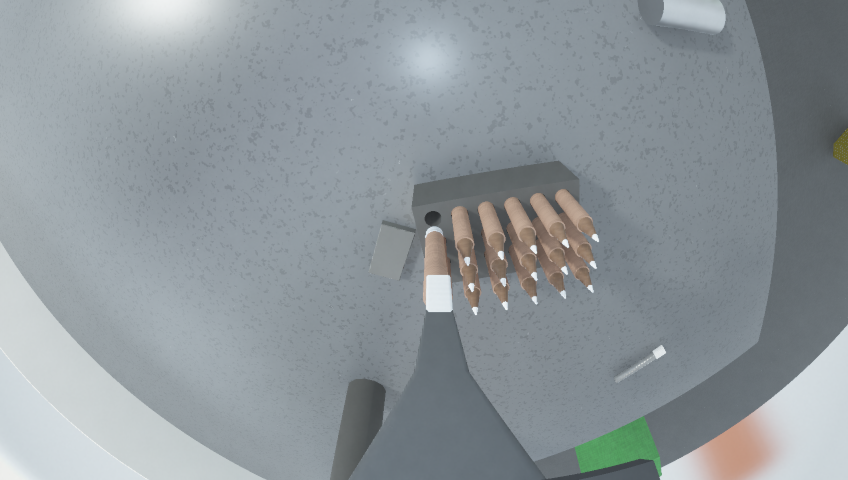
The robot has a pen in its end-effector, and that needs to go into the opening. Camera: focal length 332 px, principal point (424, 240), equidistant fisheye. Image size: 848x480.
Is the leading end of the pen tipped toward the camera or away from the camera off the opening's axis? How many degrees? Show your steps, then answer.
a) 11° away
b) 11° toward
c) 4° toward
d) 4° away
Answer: Leading end at (434, 234)
50 mm back along its center line: (435, 270)
If it were straight, that would be at (435, 289)
The difference has a component of 17.0 px toward the camera
At about 1.77 px/mm, that's 17.0 / 1.77 = 9.6 mm
Its back end leans asin(9.6 / 50) = 11° that way, so its leading end points away from the camera
Final answer: a

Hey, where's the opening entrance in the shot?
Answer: (433, 218)

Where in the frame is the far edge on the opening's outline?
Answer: (433, 226)

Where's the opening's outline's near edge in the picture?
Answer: (433, 210)

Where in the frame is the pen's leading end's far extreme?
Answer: (434, 240)

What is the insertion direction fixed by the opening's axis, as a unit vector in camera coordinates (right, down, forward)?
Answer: [0.02, -0.51, 0.86]

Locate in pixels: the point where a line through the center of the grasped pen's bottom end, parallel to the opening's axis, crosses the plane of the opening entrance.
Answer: (434, 219)
